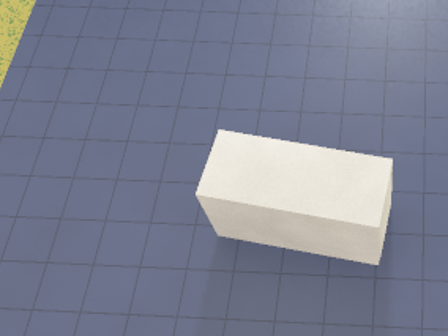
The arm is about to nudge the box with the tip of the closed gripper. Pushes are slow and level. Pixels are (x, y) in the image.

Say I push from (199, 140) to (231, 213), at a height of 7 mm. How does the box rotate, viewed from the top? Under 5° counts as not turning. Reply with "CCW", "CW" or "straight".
CCW
